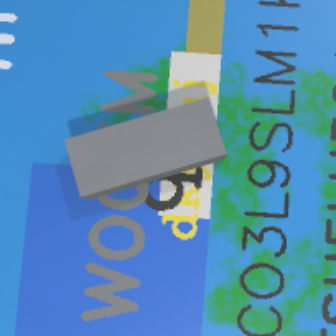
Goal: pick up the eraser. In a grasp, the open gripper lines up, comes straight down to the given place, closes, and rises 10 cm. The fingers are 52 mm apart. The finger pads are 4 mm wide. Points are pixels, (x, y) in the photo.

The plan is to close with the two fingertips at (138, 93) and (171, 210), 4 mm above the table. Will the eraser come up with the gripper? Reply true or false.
true
